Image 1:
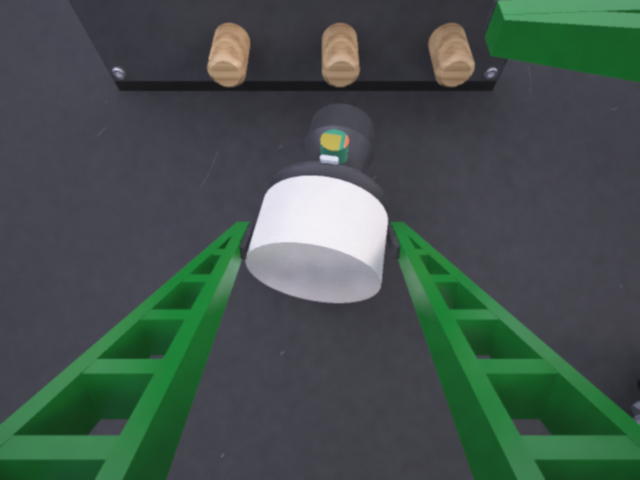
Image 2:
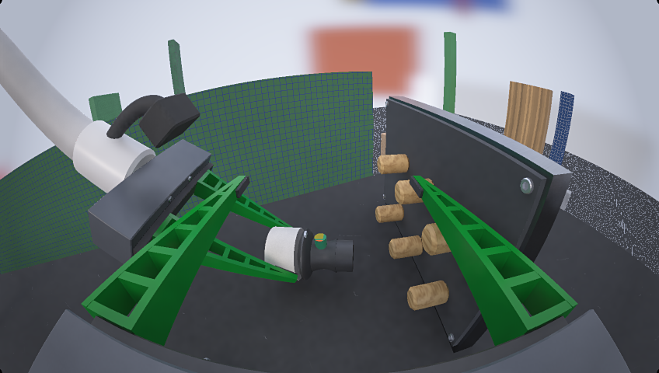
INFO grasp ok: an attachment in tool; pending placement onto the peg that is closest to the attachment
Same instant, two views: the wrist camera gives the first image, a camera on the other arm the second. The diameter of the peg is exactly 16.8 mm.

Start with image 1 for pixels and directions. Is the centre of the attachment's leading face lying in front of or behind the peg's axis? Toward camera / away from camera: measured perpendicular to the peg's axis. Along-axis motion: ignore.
behind
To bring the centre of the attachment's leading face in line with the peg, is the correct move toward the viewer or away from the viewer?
toward
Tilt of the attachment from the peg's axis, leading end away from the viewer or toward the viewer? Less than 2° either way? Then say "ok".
ok
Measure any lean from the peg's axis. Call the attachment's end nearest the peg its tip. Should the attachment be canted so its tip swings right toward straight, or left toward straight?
Left
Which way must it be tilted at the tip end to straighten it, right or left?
left
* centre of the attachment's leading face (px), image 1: [342, 129]
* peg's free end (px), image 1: [340, 74]
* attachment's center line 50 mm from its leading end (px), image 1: [321, 231]
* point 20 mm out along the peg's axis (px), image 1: [342, 105]
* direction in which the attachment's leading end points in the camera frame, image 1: [0.17, -0.86, 0.49]
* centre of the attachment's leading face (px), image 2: [353, 256]
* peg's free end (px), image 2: [391, 249]
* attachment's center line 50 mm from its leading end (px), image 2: [293, 253]
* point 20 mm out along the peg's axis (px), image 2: [367, 252]
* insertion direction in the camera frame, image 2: [1.00, -0.08, 0.03]
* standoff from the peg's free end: 0.0316 m
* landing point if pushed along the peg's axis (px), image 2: [390, 251]
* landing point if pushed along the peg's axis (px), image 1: [340, 78]
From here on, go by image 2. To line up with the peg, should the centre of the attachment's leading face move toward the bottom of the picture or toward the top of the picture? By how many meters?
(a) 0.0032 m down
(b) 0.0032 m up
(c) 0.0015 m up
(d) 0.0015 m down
c
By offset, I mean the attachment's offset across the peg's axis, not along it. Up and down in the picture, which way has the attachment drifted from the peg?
Down
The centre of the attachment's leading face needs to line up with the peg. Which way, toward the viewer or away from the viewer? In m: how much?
toward, 0.0017 m
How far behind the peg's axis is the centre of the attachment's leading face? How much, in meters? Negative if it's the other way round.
+0.0017
